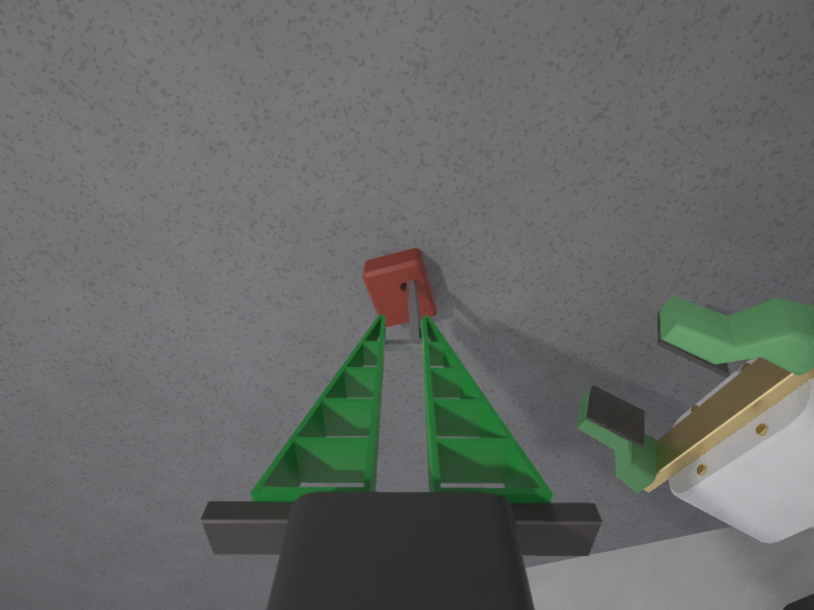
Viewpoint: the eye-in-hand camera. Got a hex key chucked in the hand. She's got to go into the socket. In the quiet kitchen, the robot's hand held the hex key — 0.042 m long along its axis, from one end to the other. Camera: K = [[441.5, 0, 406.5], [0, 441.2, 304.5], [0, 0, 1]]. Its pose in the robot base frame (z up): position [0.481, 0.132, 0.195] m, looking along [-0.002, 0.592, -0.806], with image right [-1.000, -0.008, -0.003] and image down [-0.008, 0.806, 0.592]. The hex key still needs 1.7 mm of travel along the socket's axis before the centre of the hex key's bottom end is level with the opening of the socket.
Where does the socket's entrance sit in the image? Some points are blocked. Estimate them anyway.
(404, 286)

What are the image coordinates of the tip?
(411, 282)

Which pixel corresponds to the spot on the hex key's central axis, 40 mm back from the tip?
(416, 344)

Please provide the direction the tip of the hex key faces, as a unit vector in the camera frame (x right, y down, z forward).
[-0.05, -0.72, 0.69]

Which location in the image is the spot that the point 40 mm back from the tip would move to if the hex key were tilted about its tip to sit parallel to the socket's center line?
(411, 333)

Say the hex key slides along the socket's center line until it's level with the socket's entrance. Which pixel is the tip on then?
(411, 280)

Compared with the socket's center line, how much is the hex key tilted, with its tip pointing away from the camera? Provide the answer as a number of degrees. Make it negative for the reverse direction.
-10

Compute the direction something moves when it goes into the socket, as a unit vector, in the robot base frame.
[0.00, 0.00, -1.00]

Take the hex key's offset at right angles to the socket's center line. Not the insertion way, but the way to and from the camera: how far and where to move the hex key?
4.0 mm farther from the camera

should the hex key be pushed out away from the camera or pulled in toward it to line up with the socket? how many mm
pushed out away from the camera, 4.0 mm

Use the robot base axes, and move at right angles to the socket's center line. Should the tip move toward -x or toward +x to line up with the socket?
+x

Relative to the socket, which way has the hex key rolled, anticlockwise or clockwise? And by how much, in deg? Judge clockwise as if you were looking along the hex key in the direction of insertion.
Unclear from this view: somewhere between 24 degrees clockwise and 5 degrees anticlockwise. I'd look again from closer, or from another side.

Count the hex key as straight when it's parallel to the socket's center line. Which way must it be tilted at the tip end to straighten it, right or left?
right

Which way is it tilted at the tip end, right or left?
left
